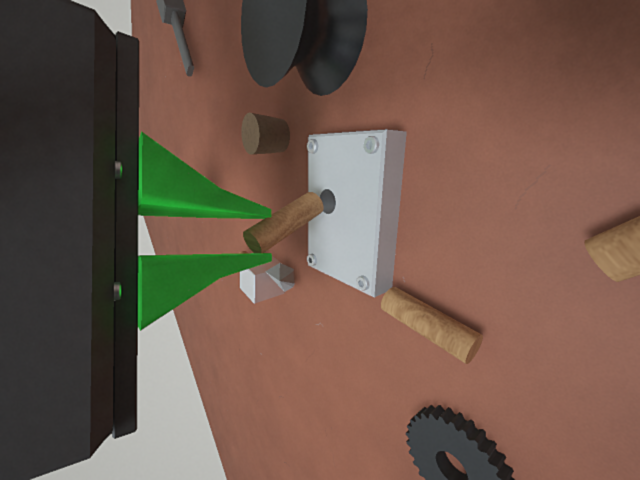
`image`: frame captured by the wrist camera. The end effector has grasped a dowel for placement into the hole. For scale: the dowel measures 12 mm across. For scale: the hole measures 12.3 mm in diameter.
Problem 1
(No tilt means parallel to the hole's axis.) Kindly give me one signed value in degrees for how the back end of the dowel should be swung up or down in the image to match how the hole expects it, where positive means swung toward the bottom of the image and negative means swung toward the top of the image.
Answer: -20°
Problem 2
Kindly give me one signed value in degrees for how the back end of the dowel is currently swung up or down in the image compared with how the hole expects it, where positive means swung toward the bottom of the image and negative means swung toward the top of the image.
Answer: +20°
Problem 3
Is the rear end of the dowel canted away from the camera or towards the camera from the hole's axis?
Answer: Towards
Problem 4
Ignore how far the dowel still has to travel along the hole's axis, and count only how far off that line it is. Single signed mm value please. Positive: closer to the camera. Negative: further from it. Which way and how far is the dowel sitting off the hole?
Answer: -3.8
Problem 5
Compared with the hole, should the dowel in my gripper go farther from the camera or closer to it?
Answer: It should go closer to the camera.
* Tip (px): [314, 203]
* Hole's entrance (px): [327, 201]
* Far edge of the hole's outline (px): [319, 202]
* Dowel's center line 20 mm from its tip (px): [284, 222]
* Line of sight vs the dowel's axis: 53°
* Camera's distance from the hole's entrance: 14.1 cm
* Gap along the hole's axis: 5.3 mm
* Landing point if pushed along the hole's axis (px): [322, 202]
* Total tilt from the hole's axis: 21°
